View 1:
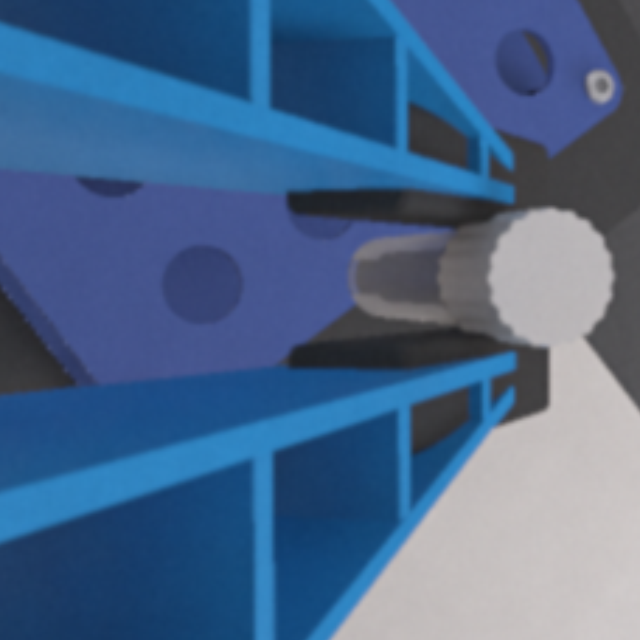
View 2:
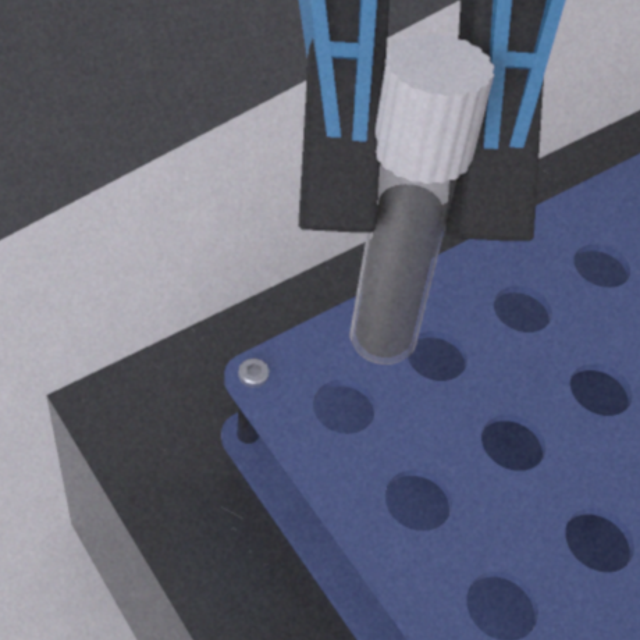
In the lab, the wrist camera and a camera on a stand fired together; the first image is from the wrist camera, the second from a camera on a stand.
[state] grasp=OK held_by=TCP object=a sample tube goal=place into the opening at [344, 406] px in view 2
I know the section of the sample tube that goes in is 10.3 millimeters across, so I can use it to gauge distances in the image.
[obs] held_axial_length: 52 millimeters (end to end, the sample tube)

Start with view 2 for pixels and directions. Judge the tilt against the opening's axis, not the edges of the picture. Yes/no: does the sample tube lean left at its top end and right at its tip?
yes
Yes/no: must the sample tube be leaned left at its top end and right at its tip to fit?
no
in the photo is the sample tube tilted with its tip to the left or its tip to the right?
right
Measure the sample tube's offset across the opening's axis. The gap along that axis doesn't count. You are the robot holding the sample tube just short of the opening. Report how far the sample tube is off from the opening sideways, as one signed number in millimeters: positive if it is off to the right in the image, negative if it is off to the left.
+3.7 mm
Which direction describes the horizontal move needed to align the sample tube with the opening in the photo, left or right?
Left
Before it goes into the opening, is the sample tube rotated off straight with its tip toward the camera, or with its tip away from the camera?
It's rotated with its tip toward the camera.
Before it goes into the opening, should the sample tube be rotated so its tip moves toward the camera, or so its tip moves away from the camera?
It should be rotated so its tip moves away from the camera.
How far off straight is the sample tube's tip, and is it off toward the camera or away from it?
5.3°, toward the camera
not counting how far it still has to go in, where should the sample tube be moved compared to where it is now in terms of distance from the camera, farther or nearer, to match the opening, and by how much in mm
farther, 12.1 mm
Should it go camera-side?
No.
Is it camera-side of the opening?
Yes.
